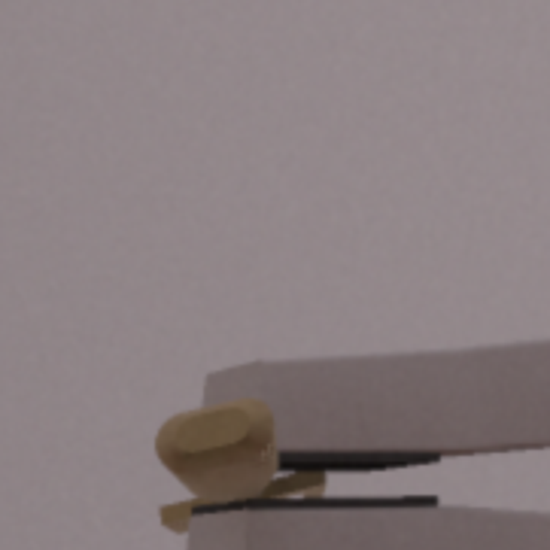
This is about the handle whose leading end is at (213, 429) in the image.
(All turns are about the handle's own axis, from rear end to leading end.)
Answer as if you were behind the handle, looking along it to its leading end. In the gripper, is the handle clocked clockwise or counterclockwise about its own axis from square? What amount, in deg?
12 degrees clockwise

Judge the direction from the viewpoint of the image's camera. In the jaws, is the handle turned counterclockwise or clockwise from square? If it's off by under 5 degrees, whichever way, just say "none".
counterclockwise

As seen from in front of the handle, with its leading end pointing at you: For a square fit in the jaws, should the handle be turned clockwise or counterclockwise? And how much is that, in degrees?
12 degrees clockwise

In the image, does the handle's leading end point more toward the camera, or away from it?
toward

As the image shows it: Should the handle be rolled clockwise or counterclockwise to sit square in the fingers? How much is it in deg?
12 degrees clockwise
